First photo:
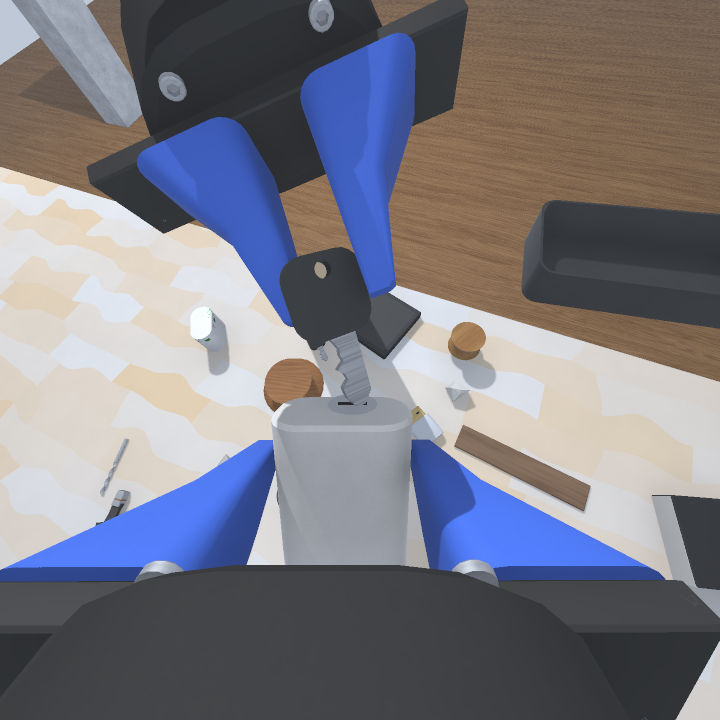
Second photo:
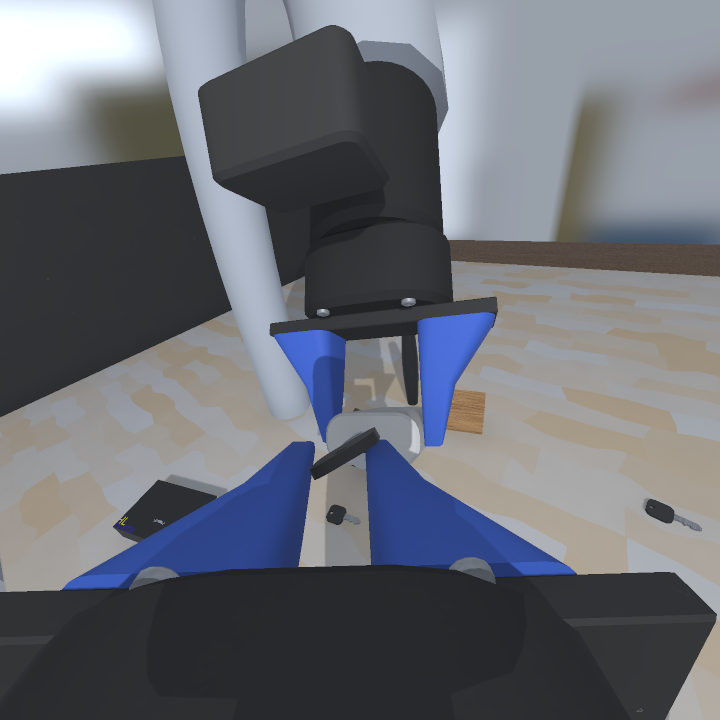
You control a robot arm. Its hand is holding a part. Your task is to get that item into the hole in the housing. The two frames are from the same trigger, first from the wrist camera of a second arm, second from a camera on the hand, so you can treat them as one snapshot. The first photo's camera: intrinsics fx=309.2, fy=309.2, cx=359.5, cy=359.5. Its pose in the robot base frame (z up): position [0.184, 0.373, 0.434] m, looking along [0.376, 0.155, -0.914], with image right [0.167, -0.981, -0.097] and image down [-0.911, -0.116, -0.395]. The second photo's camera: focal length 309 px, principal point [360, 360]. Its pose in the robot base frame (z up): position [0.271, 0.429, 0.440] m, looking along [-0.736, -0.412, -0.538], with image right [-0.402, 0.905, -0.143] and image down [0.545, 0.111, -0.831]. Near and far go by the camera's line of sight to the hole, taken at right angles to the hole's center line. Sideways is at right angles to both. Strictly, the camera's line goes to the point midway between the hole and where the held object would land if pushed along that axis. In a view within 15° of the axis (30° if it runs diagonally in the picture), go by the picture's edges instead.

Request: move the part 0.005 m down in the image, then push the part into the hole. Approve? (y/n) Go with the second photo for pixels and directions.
No. Swing the part's back end 6° up in the image and 14° farther from the camera, pivoting on its tip. Roll it 29° clockwise, as seen from its back end. Then make that move, and push it straight in.
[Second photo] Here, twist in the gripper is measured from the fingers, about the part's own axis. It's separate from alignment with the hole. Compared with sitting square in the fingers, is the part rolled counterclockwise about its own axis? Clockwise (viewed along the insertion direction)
yes
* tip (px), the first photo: [360, 404]
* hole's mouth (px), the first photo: [352, 403]
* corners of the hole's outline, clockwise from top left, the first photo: [338, 402], [366, 402], [367, 405], [337, 405]
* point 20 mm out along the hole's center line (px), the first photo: [351, 332]
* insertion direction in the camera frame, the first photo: [0.00, 0.96, 0.28]
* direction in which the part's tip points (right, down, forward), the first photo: [0.26, 0.93, 0.27]
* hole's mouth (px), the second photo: [363, 450]
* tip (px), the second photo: [356, 437]
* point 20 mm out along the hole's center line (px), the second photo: [342, 461]
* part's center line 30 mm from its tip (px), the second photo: [345, 452]
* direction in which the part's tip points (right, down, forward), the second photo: [0.08, 0.11, 0.99]
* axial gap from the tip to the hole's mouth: 0.002 m
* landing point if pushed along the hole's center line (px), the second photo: [357, 436]
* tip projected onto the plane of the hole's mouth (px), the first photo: [360, 411]
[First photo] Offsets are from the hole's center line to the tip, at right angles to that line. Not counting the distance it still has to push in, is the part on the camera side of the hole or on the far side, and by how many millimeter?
On the camera side, 5 mm.
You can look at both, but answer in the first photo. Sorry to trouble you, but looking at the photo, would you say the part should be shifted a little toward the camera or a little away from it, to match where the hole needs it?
away
